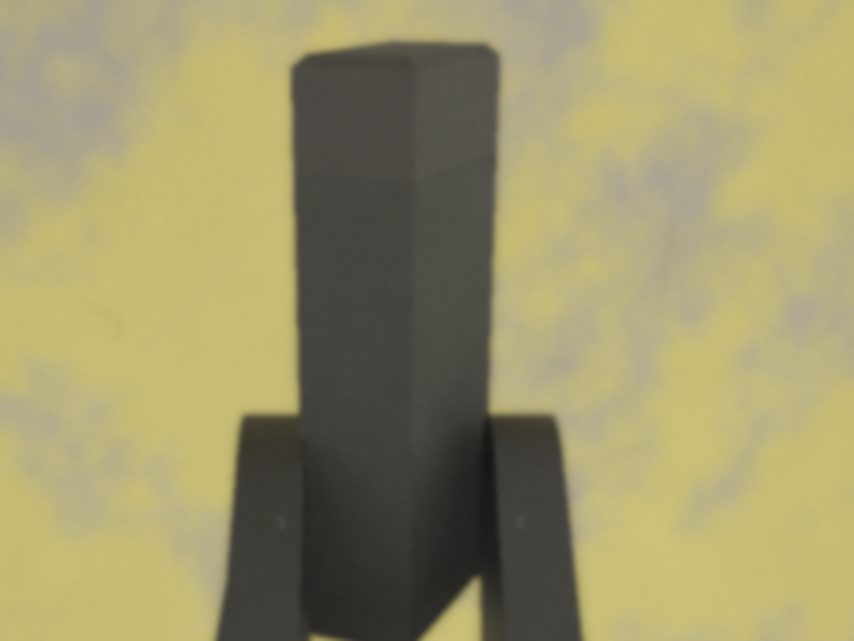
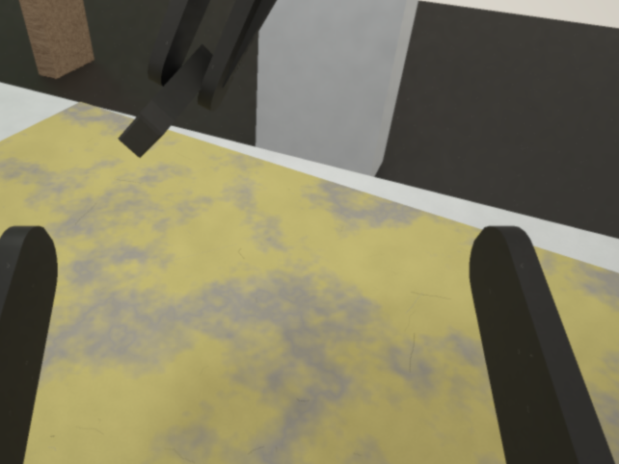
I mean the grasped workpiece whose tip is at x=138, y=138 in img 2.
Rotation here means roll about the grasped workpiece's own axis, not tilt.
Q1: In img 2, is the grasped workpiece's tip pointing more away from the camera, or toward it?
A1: toward
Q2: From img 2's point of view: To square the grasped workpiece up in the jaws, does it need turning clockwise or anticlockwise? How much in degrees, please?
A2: 24° anticlockwise
